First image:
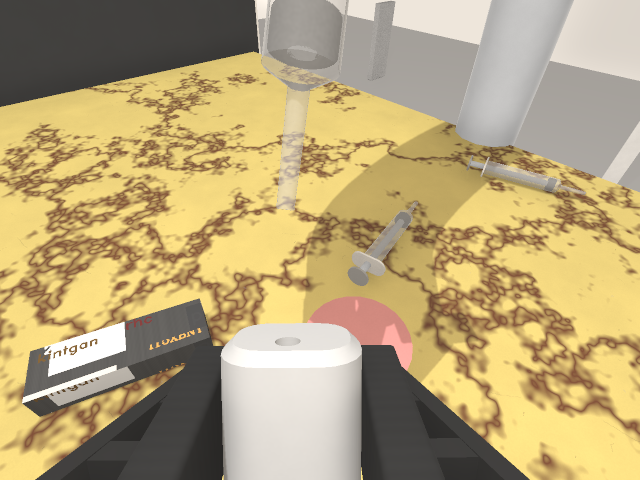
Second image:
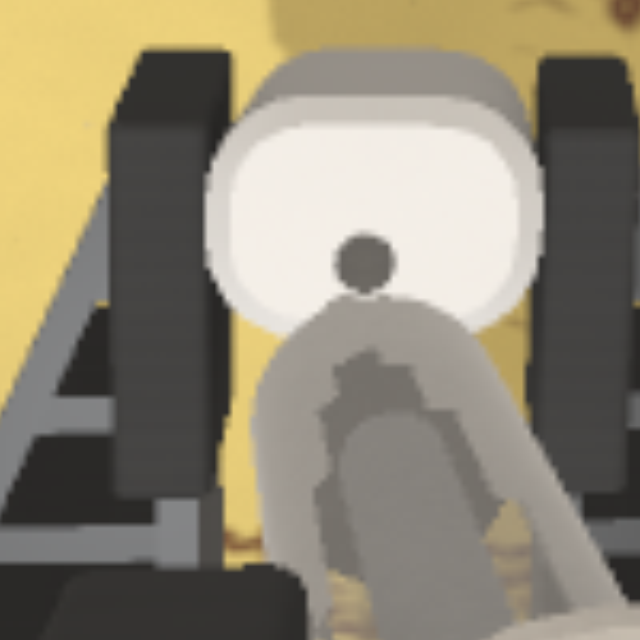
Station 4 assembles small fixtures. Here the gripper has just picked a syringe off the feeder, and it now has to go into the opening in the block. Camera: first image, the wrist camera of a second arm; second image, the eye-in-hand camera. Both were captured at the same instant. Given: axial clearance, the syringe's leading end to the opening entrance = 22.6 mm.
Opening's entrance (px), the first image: (287, 341)
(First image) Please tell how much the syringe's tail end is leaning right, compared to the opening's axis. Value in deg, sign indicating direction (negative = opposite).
7
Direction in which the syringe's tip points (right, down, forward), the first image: [-0.12, 0.99, 0.06]
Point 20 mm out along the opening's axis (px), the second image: (352, 329)
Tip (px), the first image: (285, 209)
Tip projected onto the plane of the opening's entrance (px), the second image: (360, 245)
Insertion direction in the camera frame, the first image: [0.00, 1.00, 0.07]
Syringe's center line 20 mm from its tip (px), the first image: (298, 90)
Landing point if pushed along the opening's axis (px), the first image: (286, 338)
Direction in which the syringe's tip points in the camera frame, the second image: [-0.26, -0.06, 0.96]
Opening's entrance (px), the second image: (364, 263)
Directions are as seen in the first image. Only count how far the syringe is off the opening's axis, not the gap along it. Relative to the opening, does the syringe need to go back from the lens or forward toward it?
Forward toward the lens, 1 mm.
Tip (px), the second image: (345, 318)
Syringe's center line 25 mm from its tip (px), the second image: (380, 425)
